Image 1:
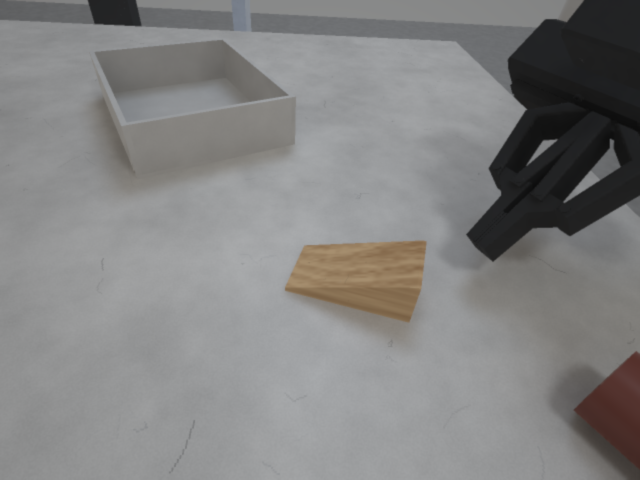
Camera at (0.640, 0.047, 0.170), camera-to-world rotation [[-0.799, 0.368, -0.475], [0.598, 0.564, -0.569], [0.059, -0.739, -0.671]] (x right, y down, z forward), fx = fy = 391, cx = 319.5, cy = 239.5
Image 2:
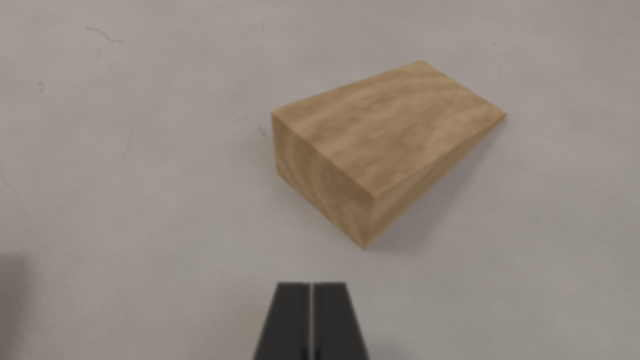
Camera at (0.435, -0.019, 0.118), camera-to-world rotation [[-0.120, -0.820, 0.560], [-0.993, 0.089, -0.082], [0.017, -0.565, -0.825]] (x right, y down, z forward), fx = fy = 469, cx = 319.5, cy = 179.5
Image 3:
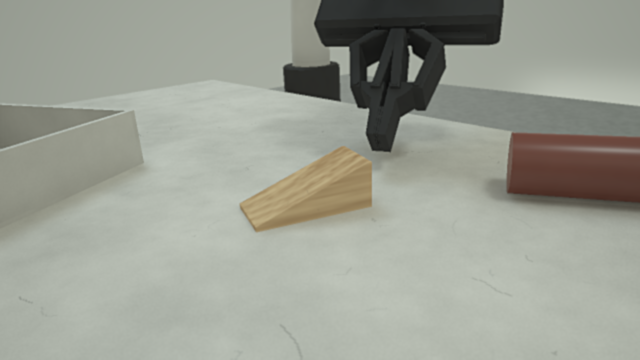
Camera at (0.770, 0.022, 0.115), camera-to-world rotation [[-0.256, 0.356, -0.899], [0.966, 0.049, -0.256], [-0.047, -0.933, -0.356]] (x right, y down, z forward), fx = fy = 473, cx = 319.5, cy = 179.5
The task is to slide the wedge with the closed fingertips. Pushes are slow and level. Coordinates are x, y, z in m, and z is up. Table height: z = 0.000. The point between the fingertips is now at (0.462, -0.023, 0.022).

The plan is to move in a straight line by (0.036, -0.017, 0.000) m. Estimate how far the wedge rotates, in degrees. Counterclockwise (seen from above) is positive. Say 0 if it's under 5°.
0
